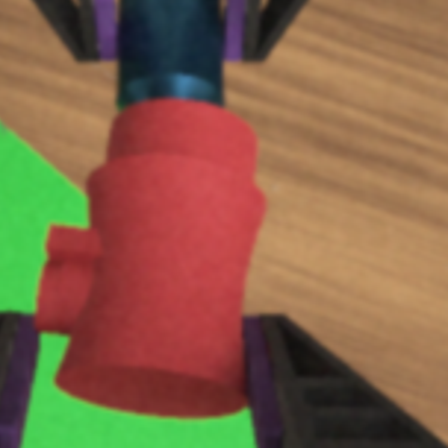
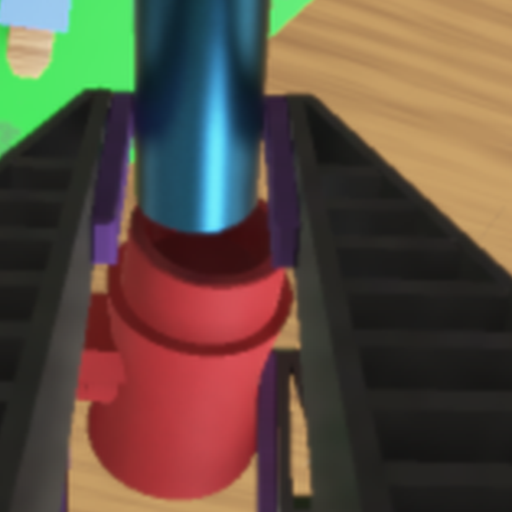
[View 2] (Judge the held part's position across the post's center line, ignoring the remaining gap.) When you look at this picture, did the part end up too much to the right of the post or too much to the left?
right

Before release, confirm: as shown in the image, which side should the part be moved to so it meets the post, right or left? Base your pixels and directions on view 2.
Left

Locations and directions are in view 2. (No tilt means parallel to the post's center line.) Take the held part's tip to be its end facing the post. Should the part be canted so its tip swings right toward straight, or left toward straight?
Left

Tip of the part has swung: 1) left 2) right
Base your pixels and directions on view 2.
2
